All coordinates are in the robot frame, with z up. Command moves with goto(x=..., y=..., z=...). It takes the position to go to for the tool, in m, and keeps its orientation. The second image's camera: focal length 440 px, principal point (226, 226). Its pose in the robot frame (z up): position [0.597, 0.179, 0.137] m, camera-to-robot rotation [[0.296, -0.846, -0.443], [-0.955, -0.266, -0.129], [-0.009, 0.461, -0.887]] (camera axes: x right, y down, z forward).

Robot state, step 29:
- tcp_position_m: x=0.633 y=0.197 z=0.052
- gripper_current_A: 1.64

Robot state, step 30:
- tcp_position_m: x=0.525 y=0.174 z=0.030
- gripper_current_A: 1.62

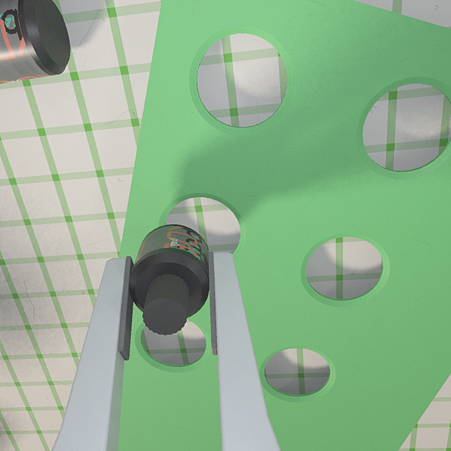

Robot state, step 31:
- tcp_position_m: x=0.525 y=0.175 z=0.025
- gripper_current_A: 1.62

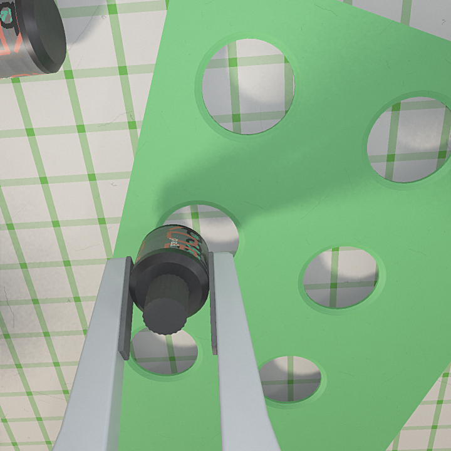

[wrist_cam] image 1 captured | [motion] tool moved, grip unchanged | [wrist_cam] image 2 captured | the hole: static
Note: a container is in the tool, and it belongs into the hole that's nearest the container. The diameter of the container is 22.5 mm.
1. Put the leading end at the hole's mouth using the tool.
goto(x=0.529, y=0.168, z=0.021)

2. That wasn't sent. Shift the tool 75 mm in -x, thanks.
goto(x=0.450, y=0.175, z=0.025)

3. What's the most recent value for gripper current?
1.62 A
